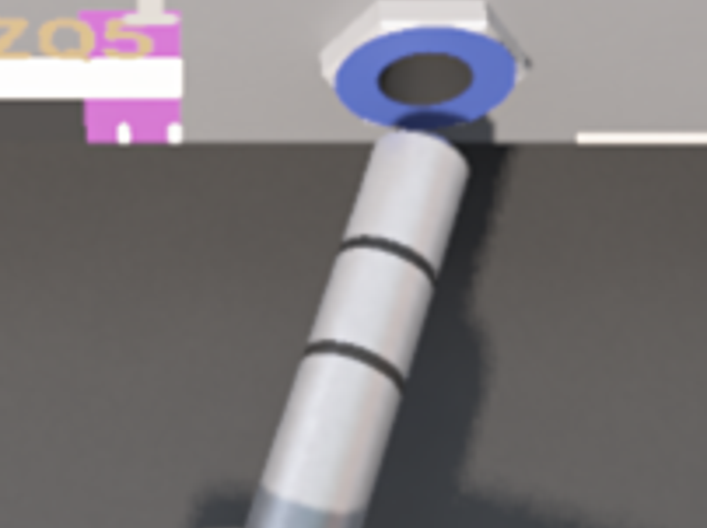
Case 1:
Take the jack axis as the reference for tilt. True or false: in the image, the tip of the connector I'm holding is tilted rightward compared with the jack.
True
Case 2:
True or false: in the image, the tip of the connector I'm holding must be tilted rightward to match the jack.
False
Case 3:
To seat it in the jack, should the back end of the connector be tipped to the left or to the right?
right
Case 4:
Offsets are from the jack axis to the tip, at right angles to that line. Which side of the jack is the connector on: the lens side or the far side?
the far side
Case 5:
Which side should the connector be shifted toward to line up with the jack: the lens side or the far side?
the lens side
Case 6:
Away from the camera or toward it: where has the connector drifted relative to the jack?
Away from it
